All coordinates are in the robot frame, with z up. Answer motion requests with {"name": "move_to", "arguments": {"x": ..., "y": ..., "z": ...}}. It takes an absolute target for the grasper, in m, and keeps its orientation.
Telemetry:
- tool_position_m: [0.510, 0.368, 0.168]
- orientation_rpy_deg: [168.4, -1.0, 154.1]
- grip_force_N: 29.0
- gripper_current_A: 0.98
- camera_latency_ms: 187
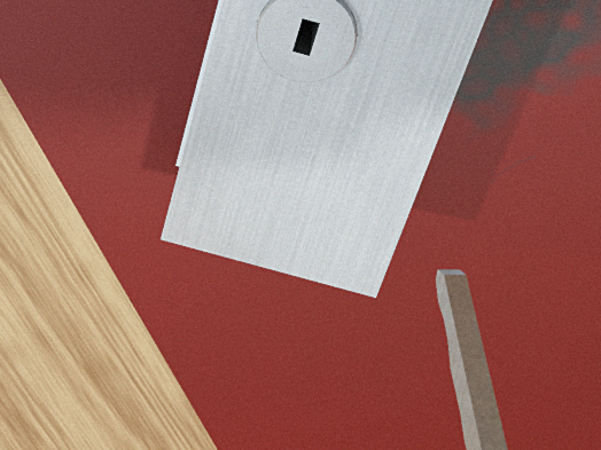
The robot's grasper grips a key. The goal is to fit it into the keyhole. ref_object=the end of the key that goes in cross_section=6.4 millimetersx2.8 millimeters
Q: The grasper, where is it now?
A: [0.510, 0.368, 0.168]

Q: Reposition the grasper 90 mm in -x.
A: {"name": "move_to", "arguments": {"x": 0.420, "y": 0.368, "z": 0.168}}

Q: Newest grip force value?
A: 29.0 N
